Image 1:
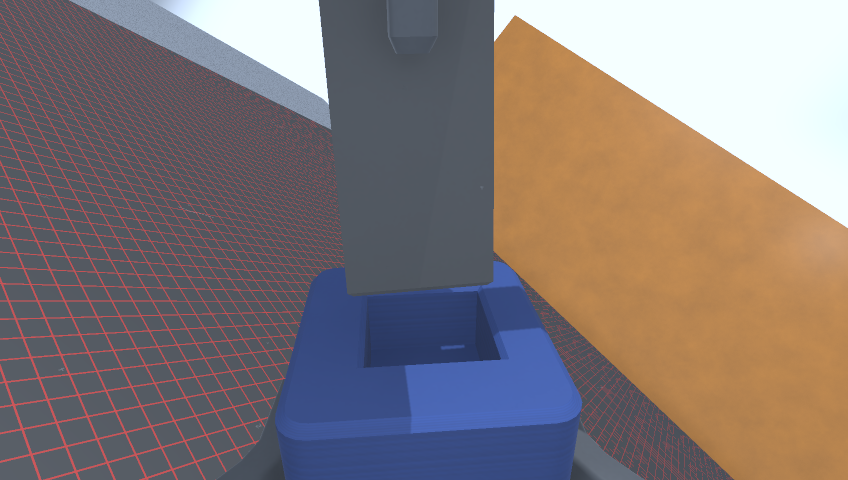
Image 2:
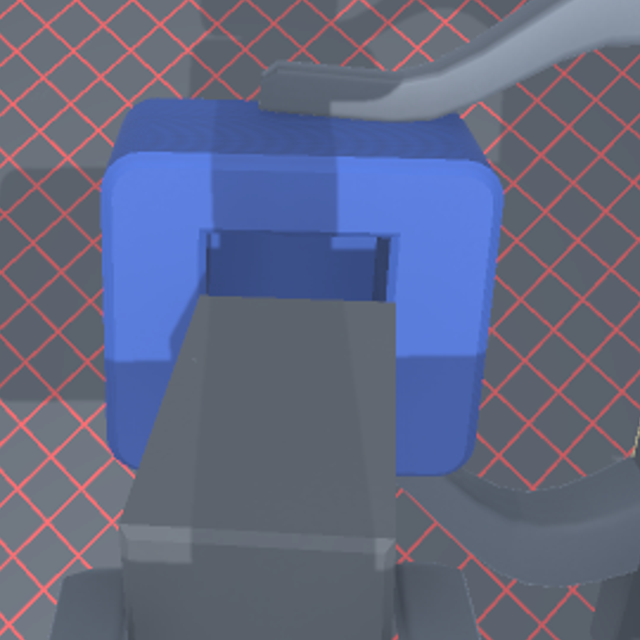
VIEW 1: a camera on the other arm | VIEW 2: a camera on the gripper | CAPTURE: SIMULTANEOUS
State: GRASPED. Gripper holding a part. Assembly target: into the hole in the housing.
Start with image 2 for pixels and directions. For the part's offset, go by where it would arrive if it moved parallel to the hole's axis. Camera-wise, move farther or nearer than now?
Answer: Nearer

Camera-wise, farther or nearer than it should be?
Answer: Farther

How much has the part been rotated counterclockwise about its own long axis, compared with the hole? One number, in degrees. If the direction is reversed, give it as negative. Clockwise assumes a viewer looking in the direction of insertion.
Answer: 2

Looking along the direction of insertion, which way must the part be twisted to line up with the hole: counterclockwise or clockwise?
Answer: clockwise
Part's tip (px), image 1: [414, 267]
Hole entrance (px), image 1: [427, 320]
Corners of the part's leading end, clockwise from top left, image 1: [355, 252], [461, 244], [486, 284], [353, 296]
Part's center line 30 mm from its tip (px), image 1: [405, 87]
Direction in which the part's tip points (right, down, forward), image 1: [0.04, 0.95, 0.31]
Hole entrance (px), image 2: [295, 321]
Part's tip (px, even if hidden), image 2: [297, 380]
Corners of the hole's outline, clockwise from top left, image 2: [206, 236], [391, 240], [378, 401], [204, 398]
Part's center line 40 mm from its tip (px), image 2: [261, 615]
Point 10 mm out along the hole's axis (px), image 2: [298, 359]
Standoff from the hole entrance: 11 mm
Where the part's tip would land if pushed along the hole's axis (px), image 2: [294, 336]
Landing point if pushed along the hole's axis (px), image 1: [415, 321]

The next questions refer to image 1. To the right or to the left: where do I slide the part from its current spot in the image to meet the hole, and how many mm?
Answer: To the right, 2 mm
